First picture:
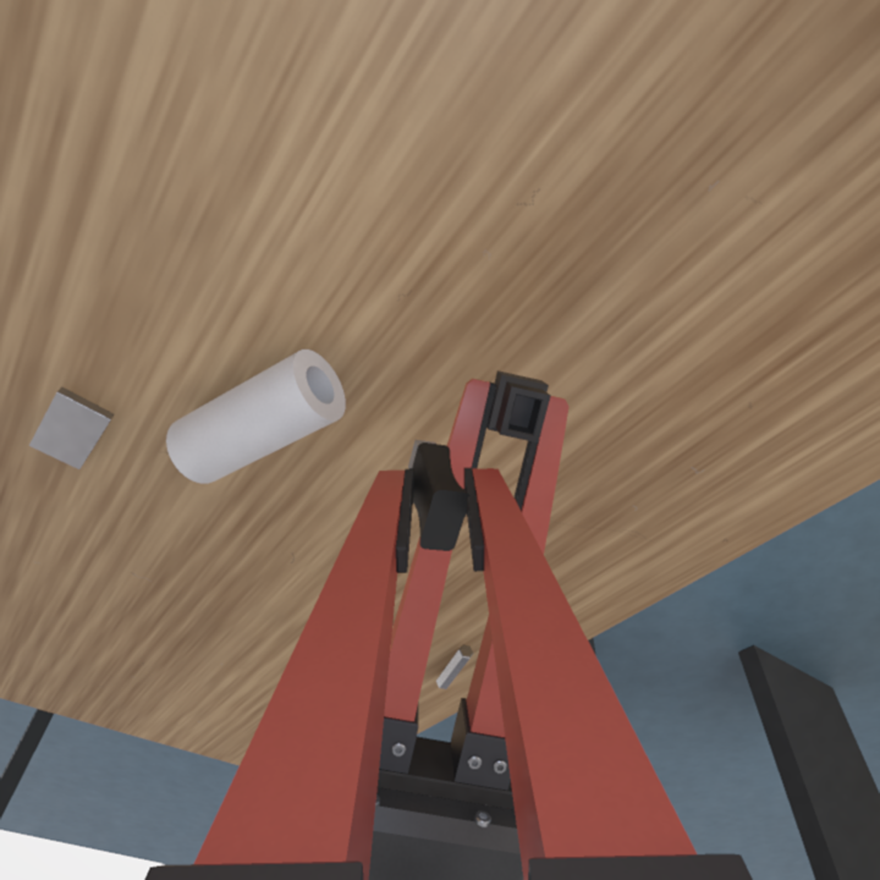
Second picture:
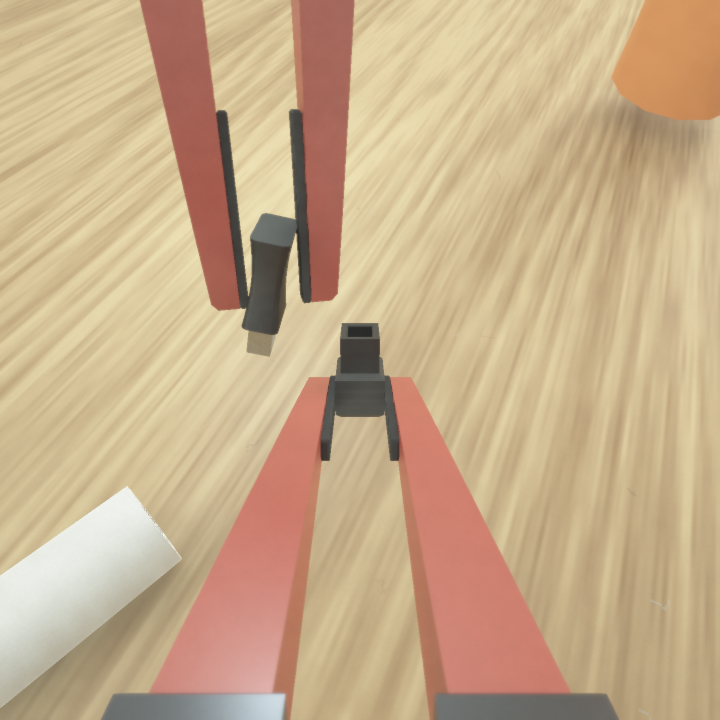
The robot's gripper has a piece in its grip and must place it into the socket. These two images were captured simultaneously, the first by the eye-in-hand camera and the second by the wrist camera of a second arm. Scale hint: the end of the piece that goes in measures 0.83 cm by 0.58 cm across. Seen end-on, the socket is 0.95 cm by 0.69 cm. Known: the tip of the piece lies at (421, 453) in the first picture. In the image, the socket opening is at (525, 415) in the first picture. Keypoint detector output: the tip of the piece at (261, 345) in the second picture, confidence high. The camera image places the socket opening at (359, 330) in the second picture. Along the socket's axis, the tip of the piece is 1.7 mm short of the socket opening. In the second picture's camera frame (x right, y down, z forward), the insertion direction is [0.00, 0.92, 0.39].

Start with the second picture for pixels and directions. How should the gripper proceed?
Tilt the piece's tail end 11° to the left and 14° away from the viewer, pivoting on its tip. Move the piece 26.2 mm to the right and 13.2 mm away from the viewer. Then push it straight in.
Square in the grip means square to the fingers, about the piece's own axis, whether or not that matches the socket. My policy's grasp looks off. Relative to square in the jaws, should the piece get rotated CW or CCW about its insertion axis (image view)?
CCW
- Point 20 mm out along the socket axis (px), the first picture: (539, 430)
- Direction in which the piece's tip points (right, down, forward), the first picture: [-0.19, -0.46, 0.87]
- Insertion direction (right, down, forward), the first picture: [-0.03, -0.22, 0.97]
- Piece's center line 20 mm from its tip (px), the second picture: (269, 274)
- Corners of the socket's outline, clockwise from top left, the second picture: (348, 325), (371, 325), (372, 336), (347, 336)
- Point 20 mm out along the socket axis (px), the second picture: (359, 259)
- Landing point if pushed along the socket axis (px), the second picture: (261, 351)
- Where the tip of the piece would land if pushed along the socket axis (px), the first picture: (421, 452)
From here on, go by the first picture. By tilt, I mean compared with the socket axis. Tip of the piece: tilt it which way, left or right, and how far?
9° to the right
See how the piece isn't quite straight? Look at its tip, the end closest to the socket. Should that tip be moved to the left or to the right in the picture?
Right
